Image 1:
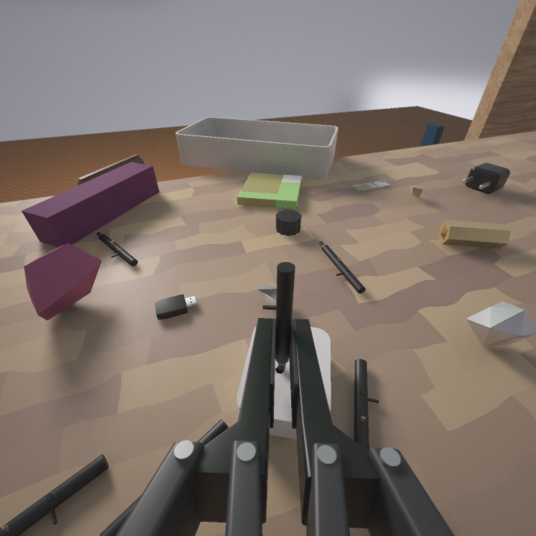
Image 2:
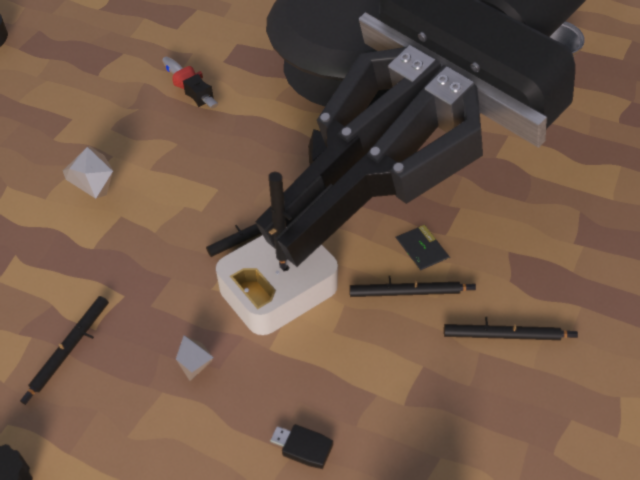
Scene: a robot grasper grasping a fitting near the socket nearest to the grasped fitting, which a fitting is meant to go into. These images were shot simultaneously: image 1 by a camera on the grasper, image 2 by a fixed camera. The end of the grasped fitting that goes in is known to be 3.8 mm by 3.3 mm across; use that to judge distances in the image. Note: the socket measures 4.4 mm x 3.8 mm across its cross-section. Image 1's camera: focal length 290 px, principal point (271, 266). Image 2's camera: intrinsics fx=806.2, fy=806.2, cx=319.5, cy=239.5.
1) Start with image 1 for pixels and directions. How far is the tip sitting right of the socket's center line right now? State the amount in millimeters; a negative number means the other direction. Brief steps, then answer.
Tip at (281, 368), socket at (279, 369)
Gap along the axis ≈ 0.6 mm
Pushed straight in, it lands at (281, 368)
Its miss has a component of 1.8 px right
Scale that way ≈ 2.05 px/mm
Offset = 1.8 / 2.05 = 0.9 mm
So: +0.9
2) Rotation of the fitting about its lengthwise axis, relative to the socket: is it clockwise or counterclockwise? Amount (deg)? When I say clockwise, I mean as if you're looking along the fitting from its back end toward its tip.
Unclear from this view: probably between 0 degrees and 33 degrees counterclockwise. A closer look or another angle would help.
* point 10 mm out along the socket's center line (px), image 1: (280, 358)
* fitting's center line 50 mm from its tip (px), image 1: (284, 294)
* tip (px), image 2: (283, 266)
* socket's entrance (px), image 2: (285, 268)
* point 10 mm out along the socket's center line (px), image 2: (284, 255)
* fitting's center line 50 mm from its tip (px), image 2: (277, 198)
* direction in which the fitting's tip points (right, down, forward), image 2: [0.02, 0.64, 0.77]
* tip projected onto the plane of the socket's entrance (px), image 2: (283, 267)
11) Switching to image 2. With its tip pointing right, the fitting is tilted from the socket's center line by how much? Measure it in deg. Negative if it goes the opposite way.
0
